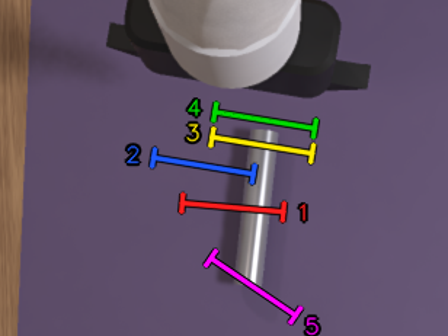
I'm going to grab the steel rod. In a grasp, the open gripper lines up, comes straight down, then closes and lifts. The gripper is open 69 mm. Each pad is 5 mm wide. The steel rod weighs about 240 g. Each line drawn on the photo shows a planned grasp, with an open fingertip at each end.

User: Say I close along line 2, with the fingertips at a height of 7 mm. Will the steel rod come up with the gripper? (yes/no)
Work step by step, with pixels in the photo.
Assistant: Open fingertips: (153, 157) and (253, 174)
Way in: a finger hits the steel rod at (259, 175).
Answer: no
